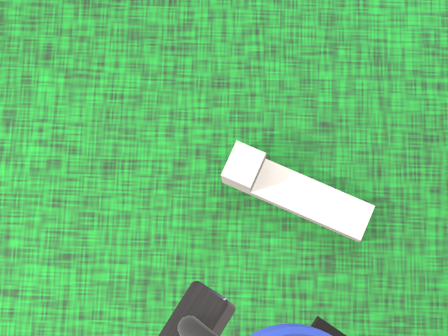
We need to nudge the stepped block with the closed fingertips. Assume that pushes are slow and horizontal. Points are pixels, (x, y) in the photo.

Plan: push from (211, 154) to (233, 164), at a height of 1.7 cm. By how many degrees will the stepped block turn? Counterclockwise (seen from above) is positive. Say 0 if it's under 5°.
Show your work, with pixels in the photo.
In the photo, it goes mostly right.
The center of mass is at (283, 187).
The push's line passes through the center of mass.
Pushing right, through the center of mass, slides it with almost no turn.
Answer: 0
